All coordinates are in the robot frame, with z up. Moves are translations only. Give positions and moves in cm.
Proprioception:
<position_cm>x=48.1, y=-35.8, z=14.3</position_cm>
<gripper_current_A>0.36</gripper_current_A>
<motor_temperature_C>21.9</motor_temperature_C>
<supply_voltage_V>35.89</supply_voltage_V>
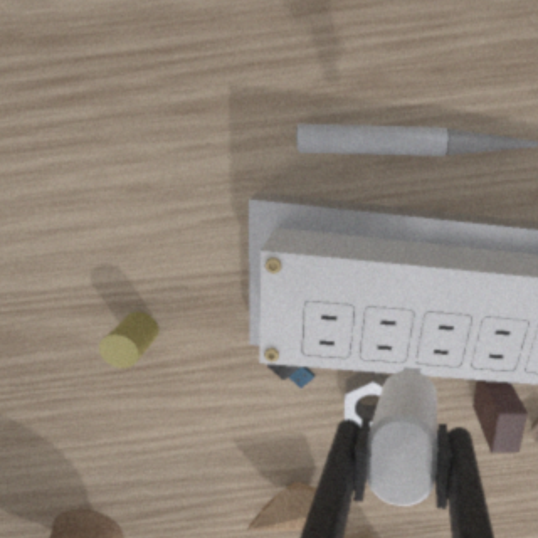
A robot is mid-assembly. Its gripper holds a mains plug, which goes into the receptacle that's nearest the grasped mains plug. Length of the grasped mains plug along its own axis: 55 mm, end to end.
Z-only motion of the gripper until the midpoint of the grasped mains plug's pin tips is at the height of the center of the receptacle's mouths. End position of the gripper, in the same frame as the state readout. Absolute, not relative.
x=48.1, y=-35.8, z=10.1
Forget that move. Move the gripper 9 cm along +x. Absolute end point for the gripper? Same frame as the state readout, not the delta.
x=57.1, y=-35.8, z=14.3
